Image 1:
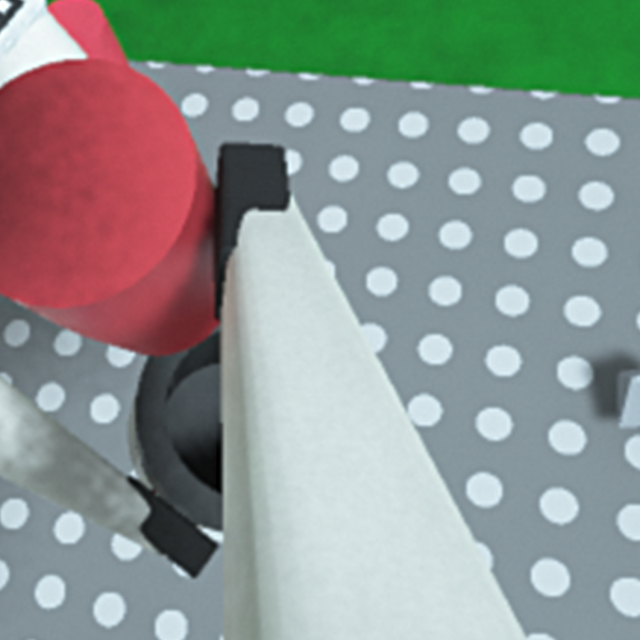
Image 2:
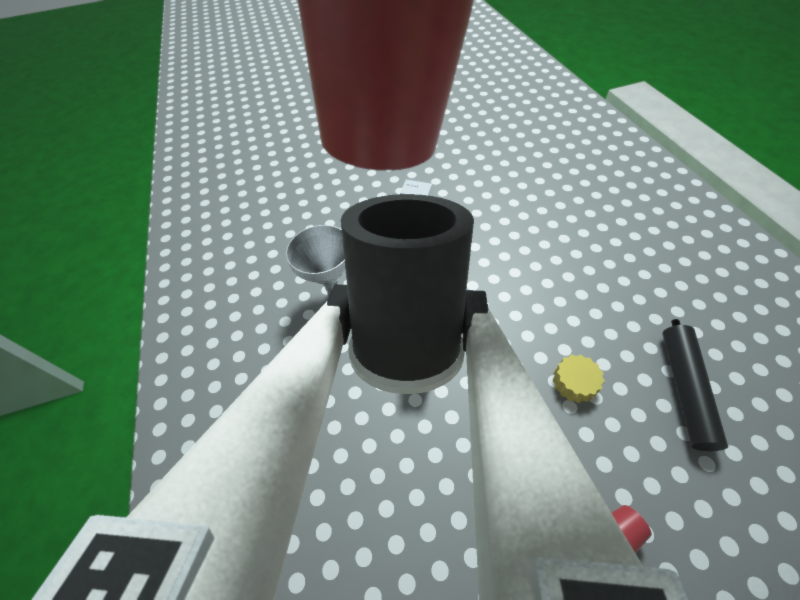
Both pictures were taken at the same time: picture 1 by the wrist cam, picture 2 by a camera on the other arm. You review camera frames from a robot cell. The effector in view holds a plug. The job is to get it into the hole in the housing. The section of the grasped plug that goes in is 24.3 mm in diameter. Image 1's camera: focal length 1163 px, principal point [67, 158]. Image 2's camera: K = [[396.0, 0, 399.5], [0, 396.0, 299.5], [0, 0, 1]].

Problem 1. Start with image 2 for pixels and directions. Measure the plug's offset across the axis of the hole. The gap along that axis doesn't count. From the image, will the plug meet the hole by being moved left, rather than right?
No

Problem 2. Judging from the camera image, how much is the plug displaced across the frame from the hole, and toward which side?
5.7 mm toward the left

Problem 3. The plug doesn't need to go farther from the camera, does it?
Yes, it does.

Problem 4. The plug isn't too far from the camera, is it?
No, it isn't.

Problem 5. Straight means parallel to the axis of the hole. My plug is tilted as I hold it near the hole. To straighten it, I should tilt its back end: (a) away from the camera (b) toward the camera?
a

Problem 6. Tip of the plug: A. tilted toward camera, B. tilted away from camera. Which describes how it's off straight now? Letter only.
B

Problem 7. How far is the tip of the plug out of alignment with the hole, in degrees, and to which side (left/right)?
5 degrees, left

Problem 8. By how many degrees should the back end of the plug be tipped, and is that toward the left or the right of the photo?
5°, toward the left.
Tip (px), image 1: [157, 276]
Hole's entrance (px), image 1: [251, 411]
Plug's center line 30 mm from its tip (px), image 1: [93, 208]
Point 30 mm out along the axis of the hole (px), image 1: [274, 387]
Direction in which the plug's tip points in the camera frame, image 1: [0.29, 0.33, 0.90]
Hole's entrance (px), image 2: [407, 217]
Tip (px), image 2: [379, 140]
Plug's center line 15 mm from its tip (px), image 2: [383, 44]
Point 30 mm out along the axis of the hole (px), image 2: [407, 81]
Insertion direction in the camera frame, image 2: [0.01, 0.82, 0.57]
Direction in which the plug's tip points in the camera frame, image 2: [-0.08, 0.67, 0.74]
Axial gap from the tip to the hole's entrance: 22.9 mm
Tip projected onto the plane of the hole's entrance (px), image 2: [382, 254]
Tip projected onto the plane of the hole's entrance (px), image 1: [155, 308]
